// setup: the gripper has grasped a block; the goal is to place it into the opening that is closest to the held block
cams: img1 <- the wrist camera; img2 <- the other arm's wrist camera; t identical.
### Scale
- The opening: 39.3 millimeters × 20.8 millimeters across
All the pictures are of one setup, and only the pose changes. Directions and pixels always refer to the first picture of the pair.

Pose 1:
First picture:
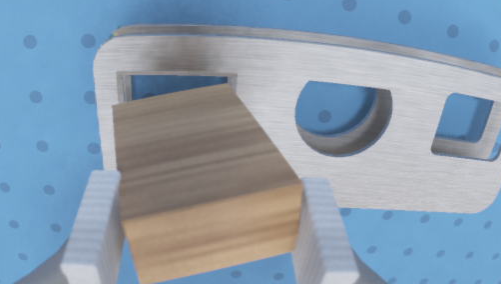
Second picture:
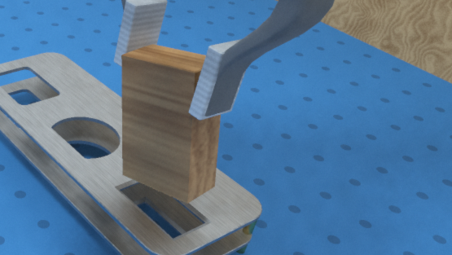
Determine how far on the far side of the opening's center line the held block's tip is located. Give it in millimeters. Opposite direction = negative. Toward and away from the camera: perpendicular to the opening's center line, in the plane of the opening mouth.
+0.1
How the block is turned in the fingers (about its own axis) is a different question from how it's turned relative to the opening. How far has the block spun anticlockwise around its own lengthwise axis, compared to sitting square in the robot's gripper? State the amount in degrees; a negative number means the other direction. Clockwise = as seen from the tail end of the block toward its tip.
+8
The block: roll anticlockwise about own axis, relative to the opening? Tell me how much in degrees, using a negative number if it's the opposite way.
+8
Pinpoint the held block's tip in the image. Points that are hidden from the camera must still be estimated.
(174,119)

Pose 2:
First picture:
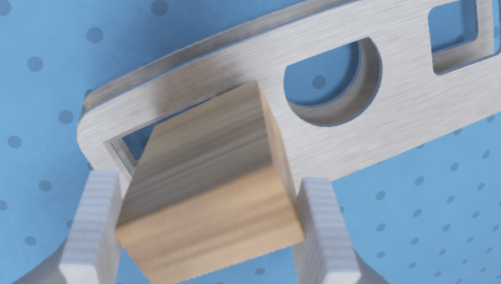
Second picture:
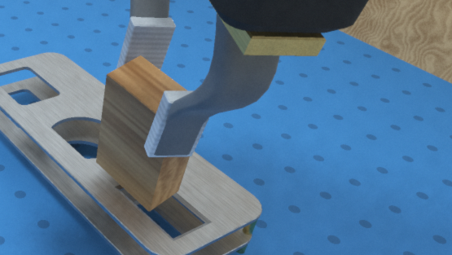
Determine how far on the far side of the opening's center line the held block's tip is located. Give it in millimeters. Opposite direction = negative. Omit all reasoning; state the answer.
-5.1
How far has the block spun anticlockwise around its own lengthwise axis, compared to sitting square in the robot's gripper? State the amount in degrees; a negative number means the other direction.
+29
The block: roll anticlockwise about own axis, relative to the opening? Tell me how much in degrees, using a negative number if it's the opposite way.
+5
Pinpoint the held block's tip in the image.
(217,127)

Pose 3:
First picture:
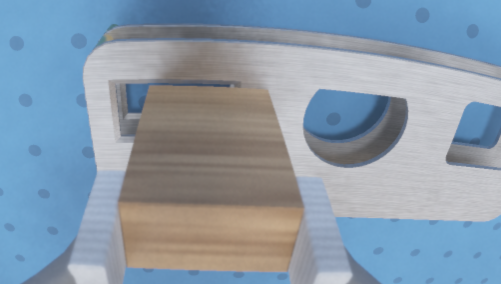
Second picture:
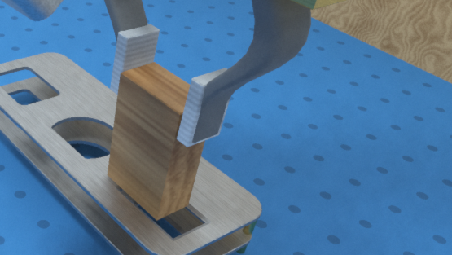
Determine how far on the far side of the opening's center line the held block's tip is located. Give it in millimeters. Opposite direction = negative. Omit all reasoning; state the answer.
-0.7
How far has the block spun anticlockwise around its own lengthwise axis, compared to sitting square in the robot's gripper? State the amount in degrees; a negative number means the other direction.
0
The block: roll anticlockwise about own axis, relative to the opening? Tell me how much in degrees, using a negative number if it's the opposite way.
0
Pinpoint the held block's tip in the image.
(207,113)

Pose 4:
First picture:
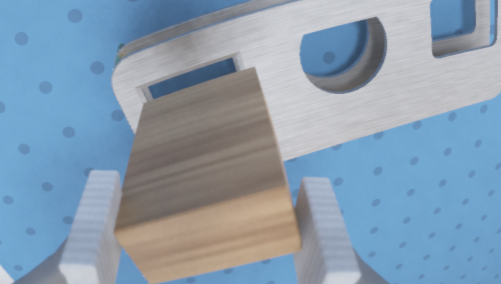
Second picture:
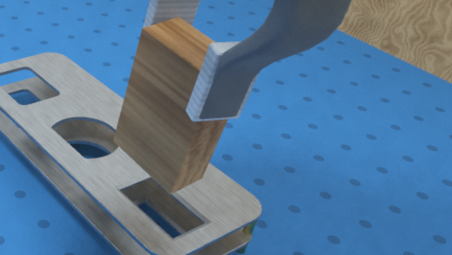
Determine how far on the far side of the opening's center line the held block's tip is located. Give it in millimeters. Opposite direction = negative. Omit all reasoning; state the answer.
-7.3
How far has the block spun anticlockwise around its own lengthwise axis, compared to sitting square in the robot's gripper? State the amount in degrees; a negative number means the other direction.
+22
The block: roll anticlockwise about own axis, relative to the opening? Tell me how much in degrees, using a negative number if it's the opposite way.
+3
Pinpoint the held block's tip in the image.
(208,109)

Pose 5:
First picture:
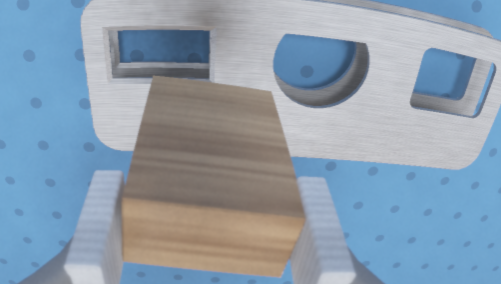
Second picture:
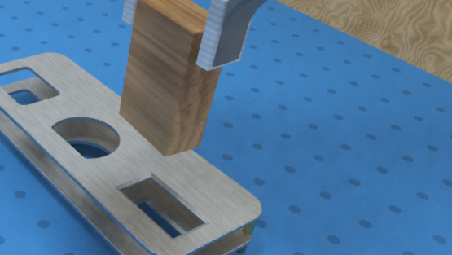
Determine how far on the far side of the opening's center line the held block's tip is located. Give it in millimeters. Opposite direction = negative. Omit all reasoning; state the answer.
+5.4
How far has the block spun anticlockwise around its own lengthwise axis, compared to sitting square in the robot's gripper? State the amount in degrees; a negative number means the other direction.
-6
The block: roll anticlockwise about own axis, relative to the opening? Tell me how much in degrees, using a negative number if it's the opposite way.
-6
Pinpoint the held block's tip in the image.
(208,108)

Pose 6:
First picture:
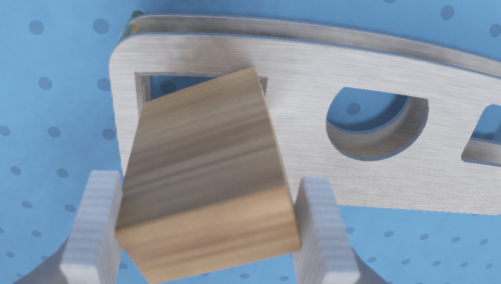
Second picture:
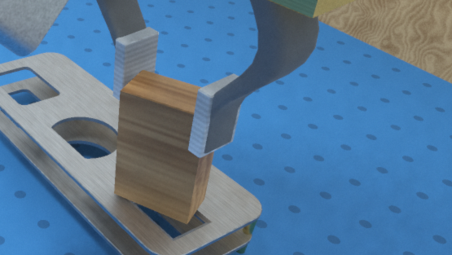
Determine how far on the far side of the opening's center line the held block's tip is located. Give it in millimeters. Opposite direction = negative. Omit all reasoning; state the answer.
-0.1
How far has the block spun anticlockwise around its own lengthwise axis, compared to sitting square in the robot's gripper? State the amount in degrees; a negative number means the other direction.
+22
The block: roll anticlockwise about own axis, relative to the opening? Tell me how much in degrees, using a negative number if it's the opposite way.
+22
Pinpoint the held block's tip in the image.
(208,109)
